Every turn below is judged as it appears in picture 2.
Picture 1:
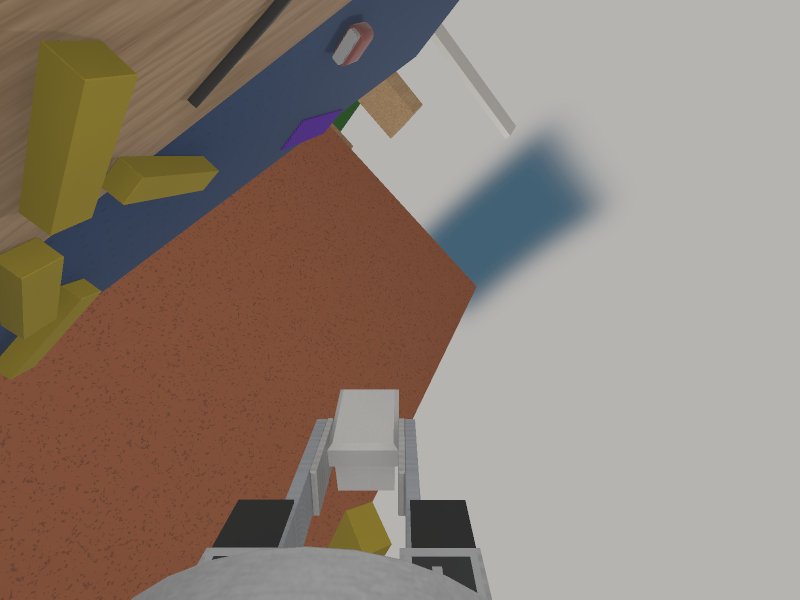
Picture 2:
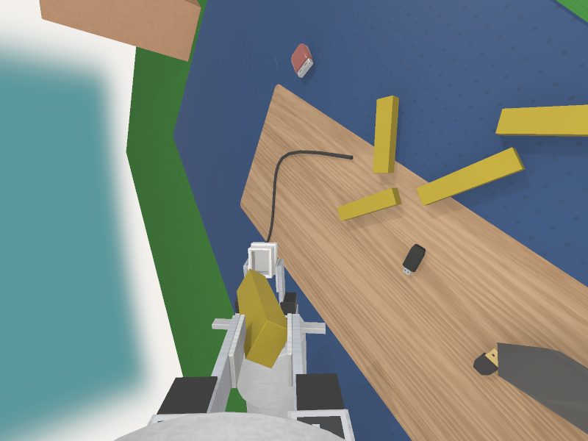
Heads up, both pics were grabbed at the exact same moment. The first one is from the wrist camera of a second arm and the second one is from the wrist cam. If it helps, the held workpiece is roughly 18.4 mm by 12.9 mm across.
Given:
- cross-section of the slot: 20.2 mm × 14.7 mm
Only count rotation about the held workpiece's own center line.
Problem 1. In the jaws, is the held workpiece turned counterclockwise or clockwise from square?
Clockwise
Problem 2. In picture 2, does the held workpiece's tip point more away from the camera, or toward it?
Away
